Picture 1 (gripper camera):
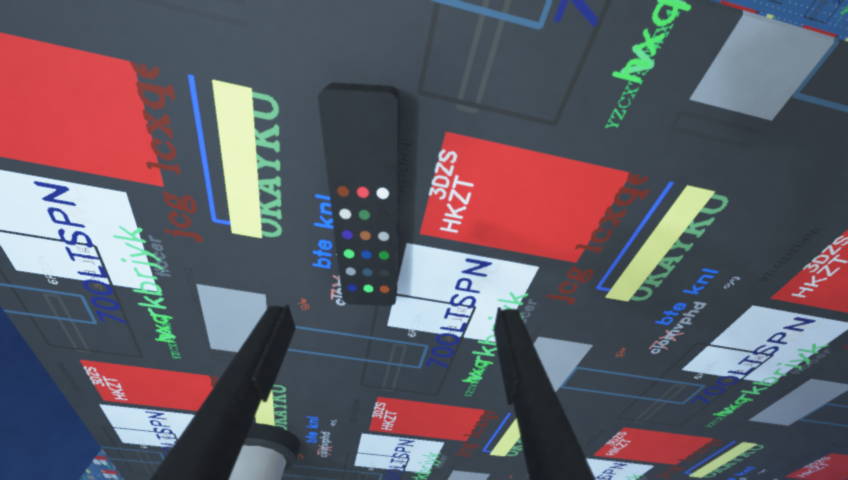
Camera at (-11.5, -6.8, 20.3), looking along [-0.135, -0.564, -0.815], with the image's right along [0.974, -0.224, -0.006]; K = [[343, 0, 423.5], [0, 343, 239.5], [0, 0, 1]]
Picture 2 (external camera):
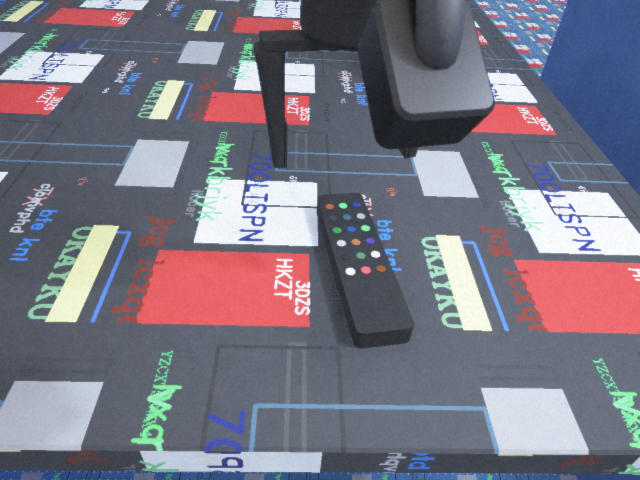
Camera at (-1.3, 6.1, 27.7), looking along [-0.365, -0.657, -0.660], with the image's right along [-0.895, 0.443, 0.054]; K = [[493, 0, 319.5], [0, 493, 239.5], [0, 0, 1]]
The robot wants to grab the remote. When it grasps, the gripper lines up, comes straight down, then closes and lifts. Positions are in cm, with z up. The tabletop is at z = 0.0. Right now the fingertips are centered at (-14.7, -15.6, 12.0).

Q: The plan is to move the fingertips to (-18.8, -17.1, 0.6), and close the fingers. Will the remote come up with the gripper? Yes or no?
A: Yes

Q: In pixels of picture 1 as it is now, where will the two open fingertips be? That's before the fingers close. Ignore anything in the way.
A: (300, 211) and (408, 212)
